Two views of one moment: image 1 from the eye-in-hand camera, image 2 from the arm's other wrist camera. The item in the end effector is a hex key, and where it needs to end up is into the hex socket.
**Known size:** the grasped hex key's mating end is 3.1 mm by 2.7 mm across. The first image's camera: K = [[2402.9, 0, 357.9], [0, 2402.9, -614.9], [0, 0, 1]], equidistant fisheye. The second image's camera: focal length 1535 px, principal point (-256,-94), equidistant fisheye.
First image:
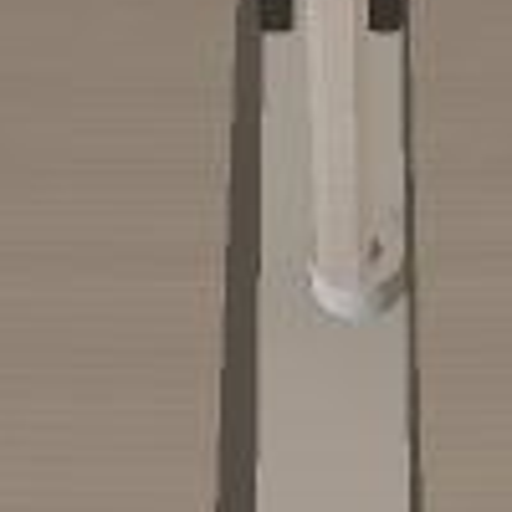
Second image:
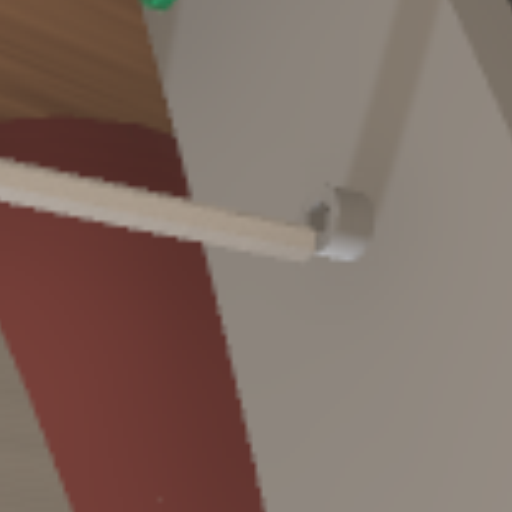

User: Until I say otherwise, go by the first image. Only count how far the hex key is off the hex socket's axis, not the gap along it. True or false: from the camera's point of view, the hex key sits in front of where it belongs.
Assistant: True
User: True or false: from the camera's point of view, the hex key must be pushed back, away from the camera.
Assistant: True
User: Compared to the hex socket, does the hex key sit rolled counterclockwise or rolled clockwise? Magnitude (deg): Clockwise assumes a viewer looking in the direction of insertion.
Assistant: Unclear from this view: somewhere between 17° clockwise and 10° counterclockwise. A closer look or another angle would help.
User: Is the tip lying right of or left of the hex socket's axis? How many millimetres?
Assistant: Left, 0.8 mm
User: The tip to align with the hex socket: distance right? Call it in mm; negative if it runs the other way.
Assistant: 0.8
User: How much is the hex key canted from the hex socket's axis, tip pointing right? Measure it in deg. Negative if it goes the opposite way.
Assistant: -1
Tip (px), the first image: (344,271)
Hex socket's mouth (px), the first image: (356,248)
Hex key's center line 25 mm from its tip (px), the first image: (338,34)
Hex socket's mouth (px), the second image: (317,219)
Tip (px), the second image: (307,244)
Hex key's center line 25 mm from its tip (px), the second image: (39,188)
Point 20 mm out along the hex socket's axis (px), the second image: (109,175)
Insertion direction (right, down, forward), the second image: [0.95, 0.25, 0.20]
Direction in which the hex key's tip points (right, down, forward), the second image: [0.94, 0.26, 0.22]
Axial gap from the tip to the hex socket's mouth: 1.3 mm
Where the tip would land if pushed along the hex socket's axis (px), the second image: (319,246)
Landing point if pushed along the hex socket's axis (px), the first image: (345,281)
